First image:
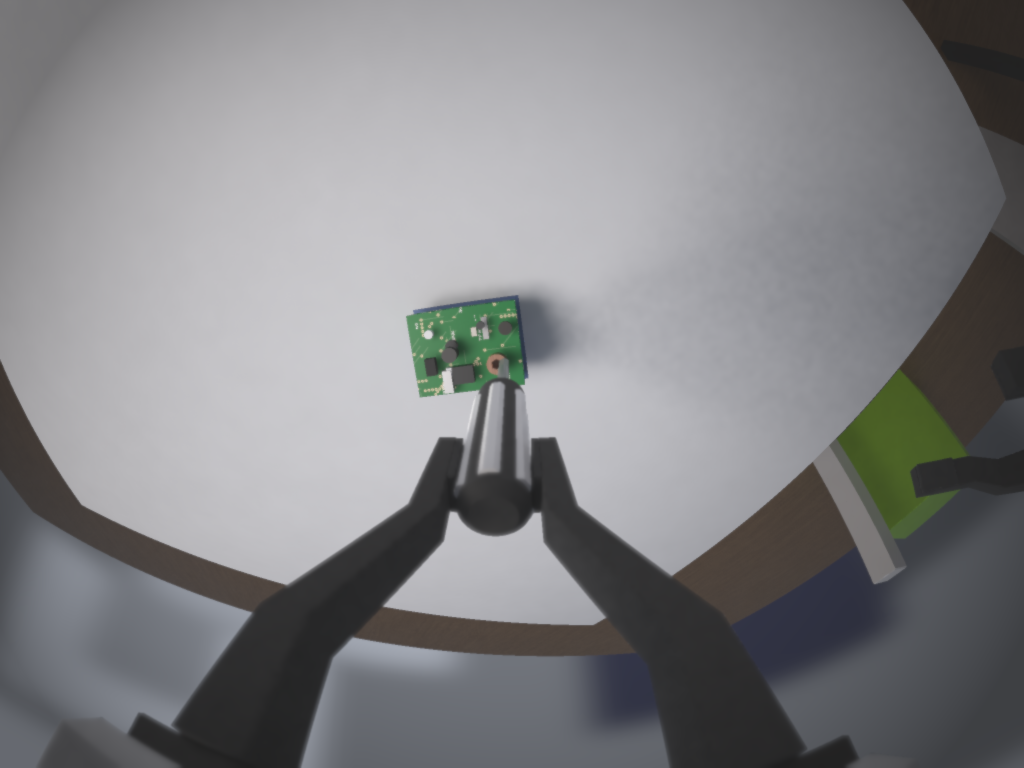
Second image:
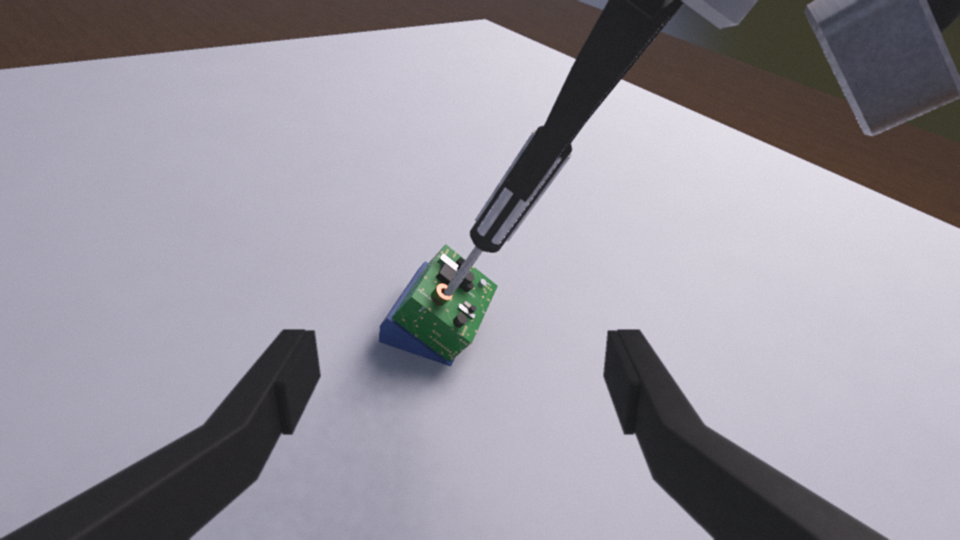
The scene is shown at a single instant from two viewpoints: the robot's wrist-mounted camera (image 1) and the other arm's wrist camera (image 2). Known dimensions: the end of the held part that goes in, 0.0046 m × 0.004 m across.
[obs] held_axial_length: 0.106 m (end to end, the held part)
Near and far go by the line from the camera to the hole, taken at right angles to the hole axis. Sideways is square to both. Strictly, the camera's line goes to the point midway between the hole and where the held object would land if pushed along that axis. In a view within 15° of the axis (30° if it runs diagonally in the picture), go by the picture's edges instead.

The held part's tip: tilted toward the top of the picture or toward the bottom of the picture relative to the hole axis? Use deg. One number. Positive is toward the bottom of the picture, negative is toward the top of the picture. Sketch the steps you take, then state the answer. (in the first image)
Tip at (504, 362)
50 mm back along its center line: (500, 408)
If it were straight, that would be at (498, 389)
The difference has a component of 19.9 px toward the bottom of the picture
At about 2.89 px/mm, that's 19.9 / 2.89 = 6.9 mm
Its back end leans asin(6.9 / 50) = 8° that way, so its tip points toward the top of the picture
Answer: -8
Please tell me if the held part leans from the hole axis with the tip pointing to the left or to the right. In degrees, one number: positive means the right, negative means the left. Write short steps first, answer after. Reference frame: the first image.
Tip at (504, 362)
50 mm back along its center line: (500, 408)
If it were straight, that would be at (498, 389)
The difference has a component of 2.0 px to the right
At about 3.0 px/mm, that's 2.0 / 3.0 = 0.7 mm
Its back end leans asin(0.7 / 50) = 1° that way, so its tip points to the left
Answer: -1
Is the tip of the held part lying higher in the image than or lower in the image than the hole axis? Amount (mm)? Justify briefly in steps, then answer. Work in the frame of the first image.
Tip at (504, 362), hole at (496, 364)
Gap along the axis ≈ 3.5 mm
Pushed straight in, it lands at (504, 361)
Its miss has a component of 3.5 px toward the top of the picture
Scale that way ≈ 2.15 px/mm
Offset = 3.5 / 2.15 = 1.6 mm
Answer: higher, 1.6 mm
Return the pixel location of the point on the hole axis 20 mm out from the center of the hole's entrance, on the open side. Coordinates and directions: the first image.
(494, 373)
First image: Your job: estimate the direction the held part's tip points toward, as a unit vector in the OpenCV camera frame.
[0.00, -0.38, 0.93]
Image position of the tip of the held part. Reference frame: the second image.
(447, 293)
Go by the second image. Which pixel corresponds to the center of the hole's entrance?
(444, 291)
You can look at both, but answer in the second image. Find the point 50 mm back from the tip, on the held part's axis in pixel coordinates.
(492, 228)
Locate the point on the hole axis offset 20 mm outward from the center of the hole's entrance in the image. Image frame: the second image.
(465, 271)
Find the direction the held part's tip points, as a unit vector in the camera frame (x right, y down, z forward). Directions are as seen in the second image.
[-0.46, 0.63, 0.62]
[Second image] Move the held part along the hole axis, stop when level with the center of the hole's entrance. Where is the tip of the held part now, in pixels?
(444, 297)
